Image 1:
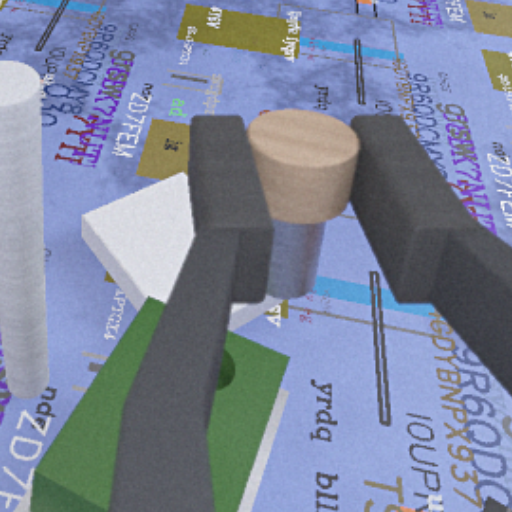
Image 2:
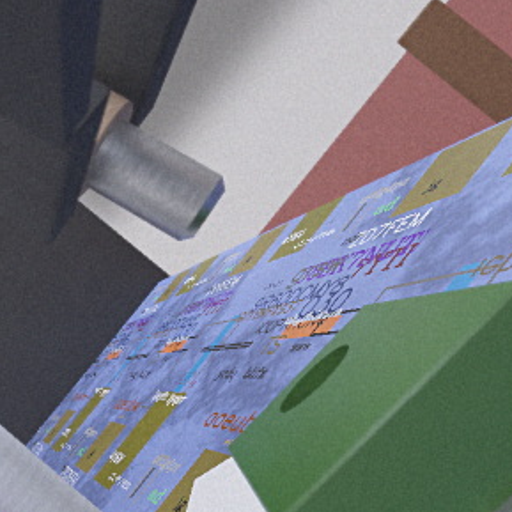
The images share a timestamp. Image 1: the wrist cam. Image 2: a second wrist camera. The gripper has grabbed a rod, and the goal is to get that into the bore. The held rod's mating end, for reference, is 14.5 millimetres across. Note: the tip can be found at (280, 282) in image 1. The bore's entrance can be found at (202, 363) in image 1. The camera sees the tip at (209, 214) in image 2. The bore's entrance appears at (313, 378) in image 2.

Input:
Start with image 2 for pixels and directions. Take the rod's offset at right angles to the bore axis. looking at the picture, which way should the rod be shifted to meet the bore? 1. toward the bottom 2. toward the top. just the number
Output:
1
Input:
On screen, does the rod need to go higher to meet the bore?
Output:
No
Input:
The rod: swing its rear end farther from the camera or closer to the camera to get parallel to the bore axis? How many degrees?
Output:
Farther, 4 deg
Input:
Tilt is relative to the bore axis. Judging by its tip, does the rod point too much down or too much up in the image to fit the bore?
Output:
up
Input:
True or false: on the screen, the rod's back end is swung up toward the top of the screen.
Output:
False
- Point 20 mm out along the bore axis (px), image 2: (226, 310)
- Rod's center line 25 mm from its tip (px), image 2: (99, 150)
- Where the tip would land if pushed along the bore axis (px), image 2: (362, 330)
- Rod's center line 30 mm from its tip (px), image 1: (297, 168)
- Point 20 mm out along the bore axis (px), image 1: (218, 305)
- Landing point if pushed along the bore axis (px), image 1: (245, 387)
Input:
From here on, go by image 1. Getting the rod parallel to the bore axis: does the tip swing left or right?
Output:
Left
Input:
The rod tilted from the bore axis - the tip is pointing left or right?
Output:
Right
